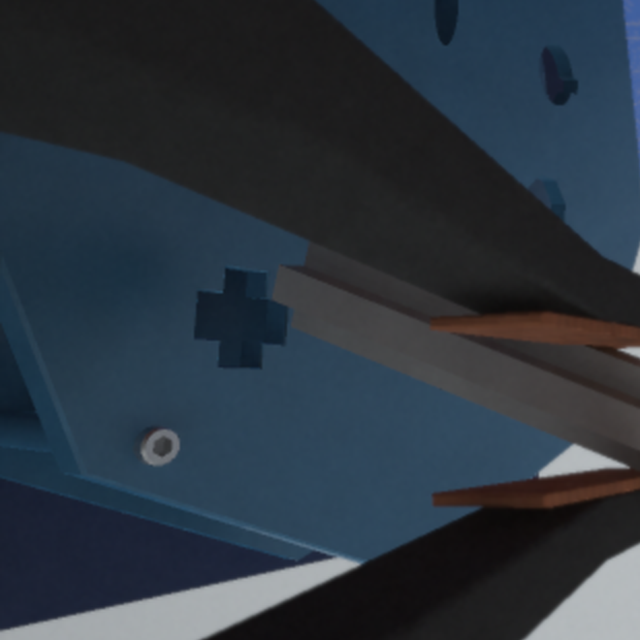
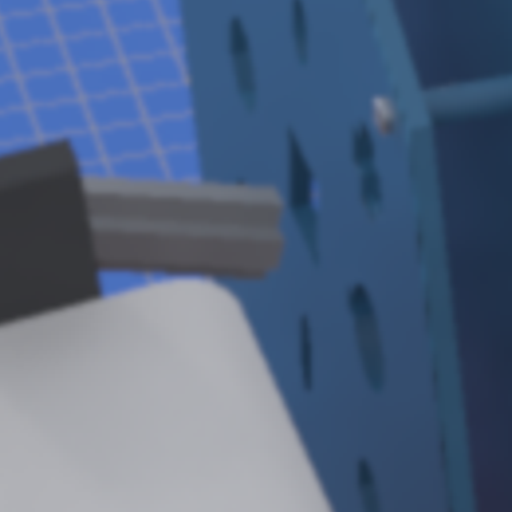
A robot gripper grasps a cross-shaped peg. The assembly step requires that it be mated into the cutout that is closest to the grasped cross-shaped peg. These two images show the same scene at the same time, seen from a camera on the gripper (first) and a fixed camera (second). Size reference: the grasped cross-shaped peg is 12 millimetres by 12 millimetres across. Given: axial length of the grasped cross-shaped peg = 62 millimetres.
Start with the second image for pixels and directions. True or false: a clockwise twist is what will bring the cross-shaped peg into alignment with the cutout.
True
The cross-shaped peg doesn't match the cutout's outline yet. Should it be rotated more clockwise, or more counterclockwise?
It should be rotated more clockwise.
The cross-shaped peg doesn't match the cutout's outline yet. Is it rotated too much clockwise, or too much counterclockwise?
It's rotated too much counterclockwise.
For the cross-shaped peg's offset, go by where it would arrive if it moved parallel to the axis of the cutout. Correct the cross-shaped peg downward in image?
No
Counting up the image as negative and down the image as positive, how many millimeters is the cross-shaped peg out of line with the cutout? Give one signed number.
+6.3 mm
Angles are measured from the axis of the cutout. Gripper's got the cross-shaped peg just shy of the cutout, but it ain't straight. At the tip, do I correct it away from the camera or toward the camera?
Toward
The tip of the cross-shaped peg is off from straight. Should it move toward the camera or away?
toward
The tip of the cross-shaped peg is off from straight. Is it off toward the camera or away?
away
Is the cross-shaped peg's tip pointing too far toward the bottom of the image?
Yes
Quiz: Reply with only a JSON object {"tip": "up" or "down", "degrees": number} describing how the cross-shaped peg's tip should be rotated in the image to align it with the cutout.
{"tip": "up", "degrees": 13}
